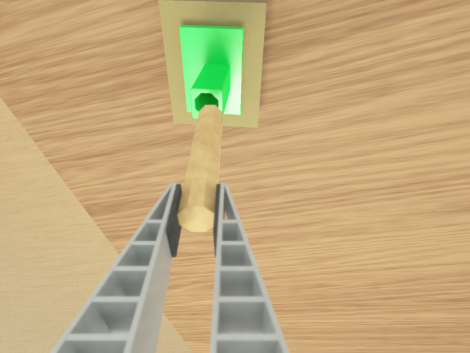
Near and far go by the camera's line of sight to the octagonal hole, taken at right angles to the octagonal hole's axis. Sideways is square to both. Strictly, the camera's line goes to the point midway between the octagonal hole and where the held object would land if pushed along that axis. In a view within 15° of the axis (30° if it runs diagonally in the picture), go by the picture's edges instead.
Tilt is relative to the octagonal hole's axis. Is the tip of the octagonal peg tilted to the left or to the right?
The tip is tilted to the left.
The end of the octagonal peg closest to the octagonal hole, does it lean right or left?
It leans left.
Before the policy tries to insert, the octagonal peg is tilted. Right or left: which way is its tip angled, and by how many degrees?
Left, 5.5 degrees
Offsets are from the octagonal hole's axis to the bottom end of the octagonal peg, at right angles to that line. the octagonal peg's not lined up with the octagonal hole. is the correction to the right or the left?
to the left
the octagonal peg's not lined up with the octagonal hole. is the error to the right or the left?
to the right
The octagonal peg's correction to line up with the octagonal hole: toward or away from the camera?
Away
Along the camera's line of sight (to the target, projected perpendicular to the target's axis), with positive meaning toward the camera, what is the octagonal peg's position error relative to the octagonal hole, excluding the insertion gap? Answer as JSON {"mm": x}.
{"mm": 5.3}
